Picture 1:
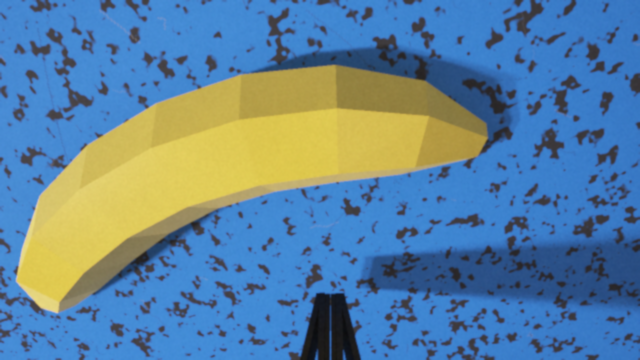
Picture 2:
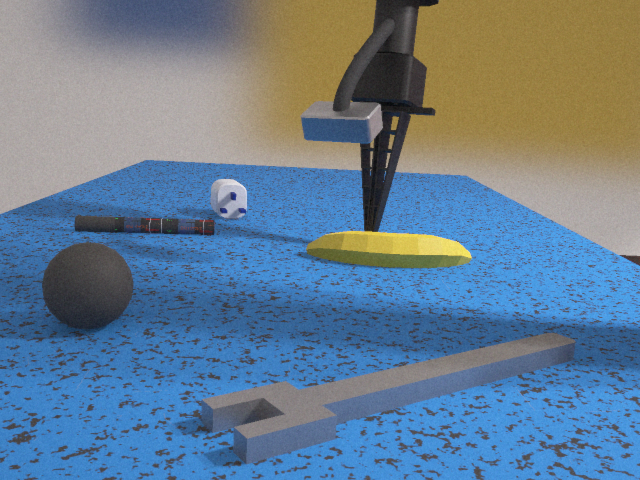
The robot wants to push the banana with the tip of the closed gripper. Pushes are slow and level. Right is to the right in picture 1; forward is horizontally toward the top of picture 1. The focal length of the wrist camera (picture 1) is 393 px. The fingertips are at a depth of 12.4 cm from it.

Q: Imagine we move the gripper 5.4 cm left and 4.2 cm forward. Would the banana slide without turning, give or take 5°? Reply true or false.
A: false
